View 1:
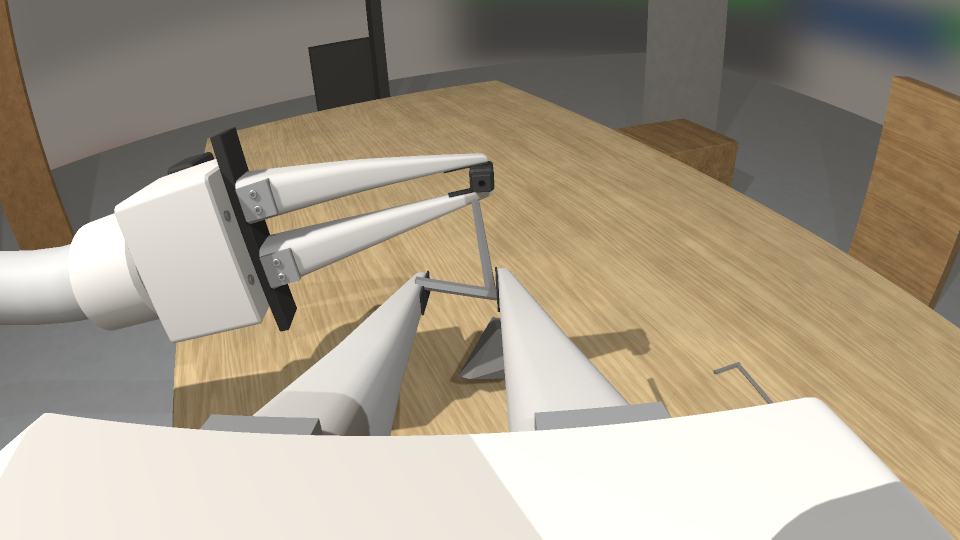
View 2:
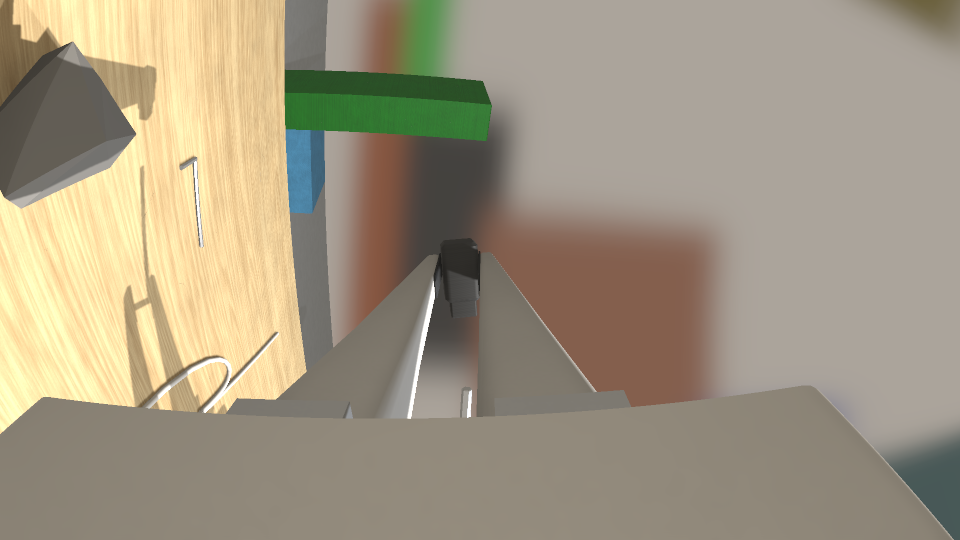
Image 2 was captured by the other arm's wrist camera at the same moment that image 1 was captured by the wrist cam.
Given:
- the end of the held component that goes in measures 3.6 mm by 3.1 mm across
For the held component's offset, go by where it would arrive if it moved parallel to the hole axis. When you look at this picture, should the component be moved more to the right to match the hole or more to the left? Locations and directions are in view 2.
right

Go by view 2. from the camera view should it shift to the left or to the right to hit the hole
to the right

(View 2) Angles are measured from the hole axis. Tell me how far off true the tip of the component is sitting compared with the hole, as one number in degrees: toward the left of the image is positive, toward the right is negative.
-8°

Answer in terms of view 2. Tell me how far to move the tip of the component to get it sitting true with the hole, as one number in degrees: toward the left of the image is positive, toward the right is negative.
8°

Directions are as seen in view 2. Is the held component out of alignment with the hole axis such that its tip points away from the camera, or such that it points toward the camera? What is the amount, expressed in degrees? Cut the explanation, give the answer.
Toward, 4°

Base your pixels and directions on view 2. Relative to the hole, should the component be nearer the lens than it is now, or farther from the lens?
Farther

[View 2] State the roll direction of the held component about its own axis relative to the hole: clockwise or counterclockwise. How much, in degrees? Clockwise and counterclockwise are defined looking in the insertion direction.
Unclear from this view: probably between 38° clockwise and 7° clockwise. A closer look or another angle would help.
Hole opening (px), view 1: (481, 183)
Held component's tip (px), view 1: (475, 202)
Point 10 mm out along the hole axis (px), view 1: (482, 189)
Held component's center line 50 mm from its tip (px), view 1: (486, 264)
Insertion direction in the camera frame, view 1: [0.00, -0.42, 0.91]
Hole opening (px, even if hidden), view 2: (463, 313)
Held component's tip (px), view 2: (466, 388)
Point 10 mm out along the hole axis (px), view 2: (465, 342)
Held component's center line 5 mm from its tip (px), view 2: (466, 401)
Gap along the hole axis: 2.55 cm
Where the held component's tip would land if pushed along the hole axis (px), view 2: (461, 316)
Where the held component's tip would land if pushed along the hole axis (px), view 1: (475, 186)

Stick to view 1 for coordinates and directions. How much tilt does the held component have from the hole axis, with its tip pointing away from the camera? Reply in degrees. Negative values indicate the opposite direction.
-7

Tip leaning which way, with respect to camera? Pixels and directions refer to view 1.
Toward the camera.
